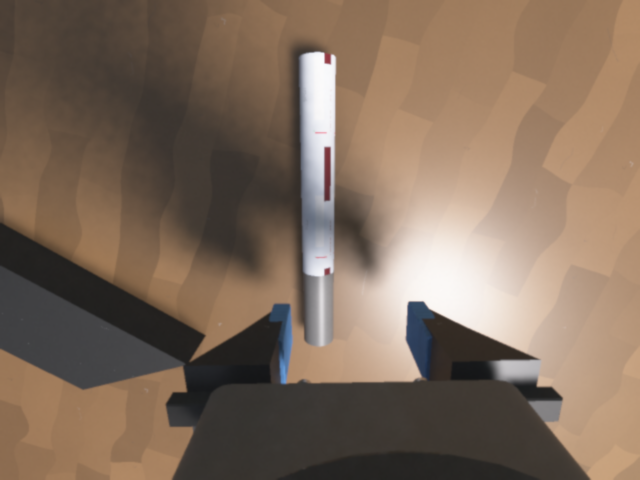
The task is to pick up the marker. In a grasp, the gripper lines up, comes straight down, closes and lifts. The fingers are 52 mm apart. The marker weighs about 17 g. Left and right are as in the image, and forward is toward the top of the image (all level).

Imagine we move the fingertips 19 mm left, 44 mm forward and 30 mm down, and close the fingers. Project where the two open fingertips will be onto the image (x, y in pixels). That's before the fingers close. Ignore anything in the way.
[257, 214] and [360, 212]

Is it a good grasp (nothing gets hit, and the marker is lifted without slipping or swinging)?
Yes

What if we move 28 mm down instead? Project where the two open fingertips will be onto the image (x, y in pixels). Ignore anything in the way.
[297, 297] and [394, 295]

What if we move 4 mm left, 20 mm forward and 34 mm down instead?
[288, 258] and [385, 255]
